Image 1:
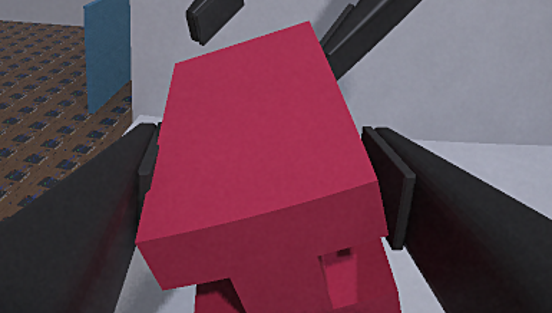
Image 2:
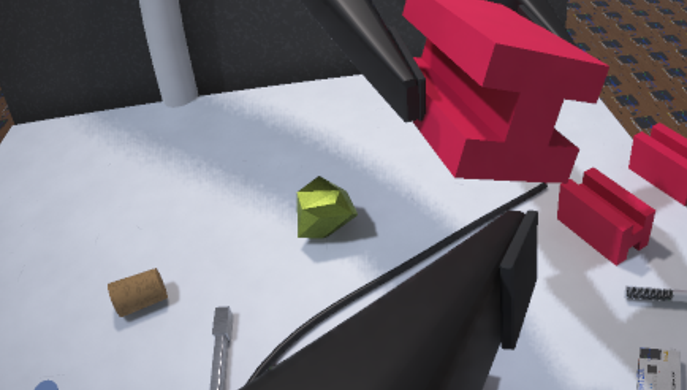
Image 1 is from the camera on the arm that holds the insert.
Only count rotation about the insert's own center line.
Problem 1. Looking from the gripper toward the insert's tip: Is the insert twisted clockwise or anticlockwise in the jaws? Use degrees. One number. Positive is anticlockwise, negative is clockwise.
+20
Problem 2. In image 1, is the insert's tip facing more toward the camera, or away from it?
Away
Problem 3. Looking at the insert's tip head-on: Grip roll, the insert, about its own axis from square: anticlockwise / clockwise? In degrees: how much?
20° clockwise
